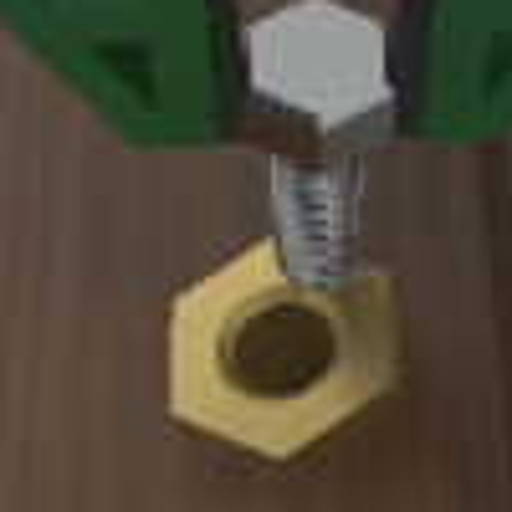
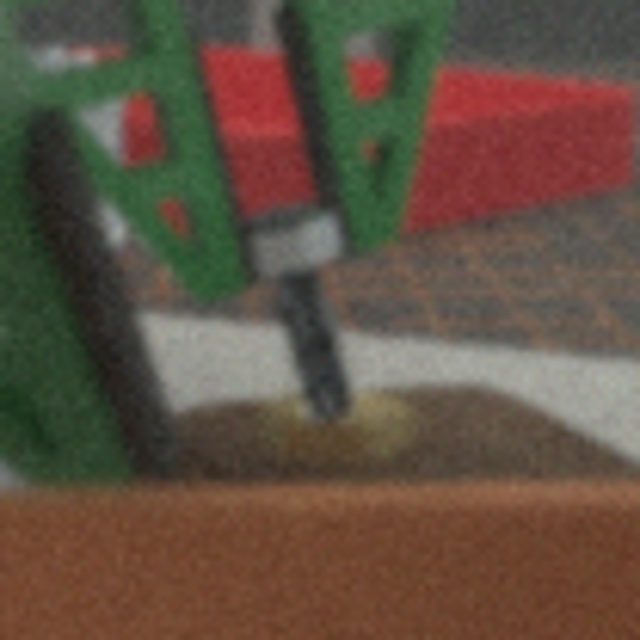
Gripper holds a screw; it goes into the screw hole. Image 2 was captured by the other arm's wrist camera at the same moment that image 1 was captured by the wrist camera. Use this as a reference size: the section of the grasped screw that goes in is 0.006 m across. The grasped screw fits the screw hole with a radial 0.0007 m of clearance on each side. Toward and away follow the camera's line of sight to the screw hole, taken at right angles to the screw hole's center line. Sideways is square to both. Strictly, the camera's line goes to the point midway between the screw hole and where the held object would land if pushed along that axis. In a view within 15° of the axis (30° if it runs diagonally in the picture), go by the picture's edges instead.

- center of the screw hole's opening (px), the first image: (279, 341)
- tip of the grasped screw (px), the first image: (315, 257)
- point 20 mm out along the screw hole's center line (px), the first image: (198, 184)
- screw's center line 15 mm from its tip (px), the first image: (316, 133)
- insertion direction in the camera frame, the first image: [0.28, 0.56, 0.78]
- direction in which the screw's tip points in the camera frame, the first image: [0.04, 0.58, 0.81]
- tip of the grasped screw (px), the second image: (331, 413)
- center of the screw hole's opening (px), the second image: (336, 406)
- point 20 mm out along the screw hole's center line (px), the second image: (336, 232)
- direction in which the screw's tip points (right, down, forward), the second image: [0.17, 0.91, 0.38]
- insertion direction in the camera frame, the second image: [-0.04, 0.96, 0.27]
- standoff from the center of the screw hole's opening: 1 mm
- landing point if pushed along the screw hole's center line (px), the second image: (331, 420)
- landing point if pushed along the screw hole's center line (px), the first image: (317, 263)
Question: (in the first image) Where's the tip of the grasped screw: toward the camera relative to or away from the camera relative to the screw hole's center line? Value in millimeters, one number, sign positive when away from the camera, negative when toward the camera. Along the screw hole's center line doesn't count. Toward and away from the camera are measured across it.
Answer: +5
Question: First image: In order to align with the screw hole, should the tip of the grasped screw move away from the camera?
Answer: no
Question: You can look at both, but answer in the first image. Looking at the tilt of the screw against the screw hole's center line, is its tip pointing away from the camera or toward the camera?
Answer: away
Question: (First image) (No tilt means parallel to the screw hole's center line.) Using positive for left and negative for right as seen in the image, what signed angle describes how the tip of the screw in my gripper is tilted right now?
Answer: 13°
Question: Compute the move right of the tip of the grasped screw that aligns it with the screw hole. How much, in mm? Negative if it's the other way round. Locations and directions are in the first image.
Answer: -5
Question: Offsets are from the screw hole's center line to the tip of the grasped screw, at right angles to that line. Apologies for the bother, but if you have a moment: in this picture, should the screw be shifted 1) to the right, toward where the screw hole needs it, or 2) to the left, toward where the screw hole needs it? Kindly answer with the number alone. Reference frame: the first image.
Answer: 2
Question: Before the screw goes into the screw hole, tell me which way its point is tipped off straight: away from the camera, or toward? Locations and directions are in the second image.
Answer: Away
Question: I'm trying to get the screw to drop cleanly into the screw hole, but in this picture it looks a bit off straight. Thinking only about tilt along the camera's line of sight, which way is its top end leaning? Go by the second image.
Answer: Toward the camera
